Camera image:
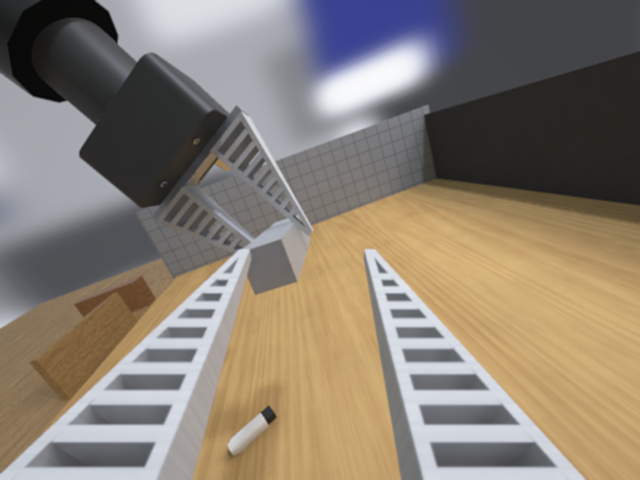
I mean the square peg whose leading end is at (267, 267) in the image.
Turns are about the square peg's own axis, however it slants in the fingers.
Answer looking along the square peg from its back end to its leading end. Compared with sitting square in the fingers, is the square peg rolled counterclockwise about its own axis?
yes
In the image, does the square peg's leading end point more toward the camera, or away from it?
toward
